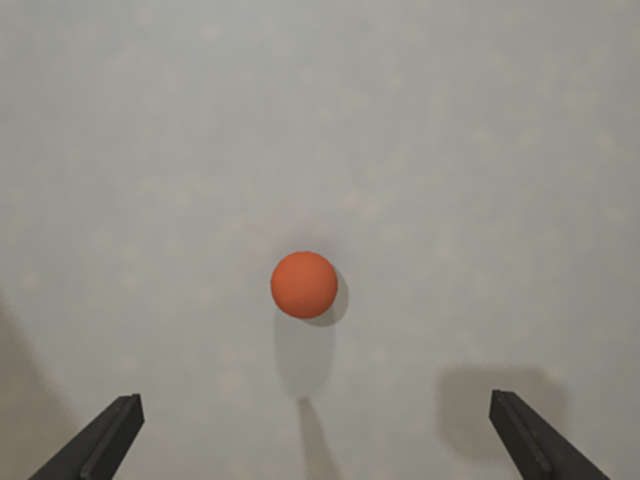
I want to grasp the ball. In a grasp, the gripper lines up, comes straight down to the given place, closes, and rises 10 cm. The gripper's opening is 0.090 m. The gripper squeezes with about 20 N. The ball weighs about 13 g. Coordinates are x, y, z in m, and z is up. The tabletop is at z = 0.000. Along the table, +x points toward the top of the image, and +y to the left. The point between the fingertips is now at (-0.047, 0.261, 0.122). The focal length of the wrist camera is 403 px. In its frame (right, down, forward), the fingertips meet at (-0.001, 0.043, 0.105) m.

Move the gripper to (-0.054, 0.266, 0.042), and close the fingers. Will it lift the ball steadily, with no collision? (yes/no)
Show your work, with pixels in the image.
Open fingertips: (207, 298) and (404, 296)
Their height above the table: 0.042 m
Way in: clear.
Between the pads: nothing. They close 0.007 m short of it.
Answer: no

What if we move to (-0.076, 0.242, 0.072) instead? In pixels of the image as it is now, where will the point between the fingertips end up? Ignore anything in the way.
(363, 379)

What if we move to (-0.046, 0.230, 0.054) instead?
(390, 291)
